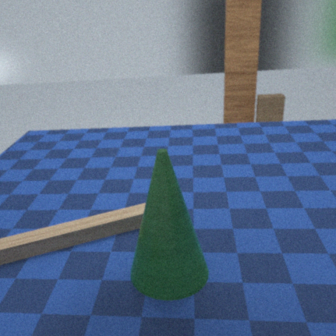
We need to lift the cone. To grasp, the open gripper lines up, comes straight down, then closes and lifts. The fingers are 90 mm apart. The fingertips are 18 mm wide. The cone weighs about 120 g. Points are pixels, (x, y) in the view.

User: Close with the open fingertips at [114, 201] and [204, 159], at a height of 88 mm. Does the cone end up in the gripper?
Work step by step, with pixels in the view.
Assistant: Way in: clear.
The fingers overlap it by 22 mm from their tips.
Width at the pads: 18 mm
Once gripped, the pads press on it about 15° from head-on.
Weight: about 120 g
Center of mass: [167, 242], 0 mm horizontally from the middle of where it's gripped
The pads can hold that.
Answer: Yes
